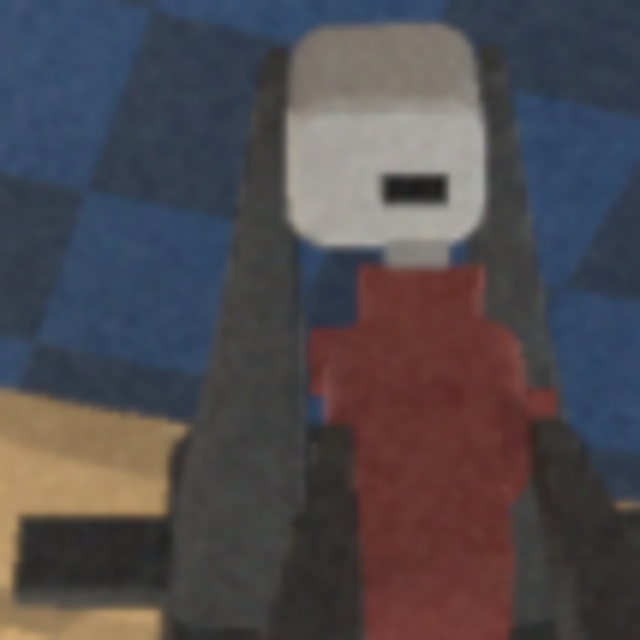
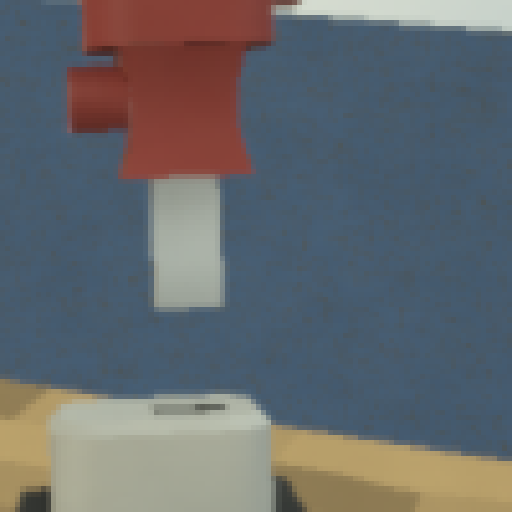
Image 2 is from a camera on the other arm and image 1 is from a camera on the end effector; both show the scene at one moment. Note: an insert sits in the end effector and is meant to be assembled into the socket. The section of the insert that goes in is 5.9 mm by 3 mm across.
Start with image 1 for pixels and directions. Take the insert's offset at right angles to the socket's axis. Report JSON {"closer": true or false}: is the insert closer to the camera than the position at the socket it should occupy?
{"closer": false}
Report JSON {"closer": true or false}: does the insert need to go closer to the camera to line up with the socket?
{"closer": true}
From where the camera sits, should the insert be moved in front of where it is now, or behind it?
in front
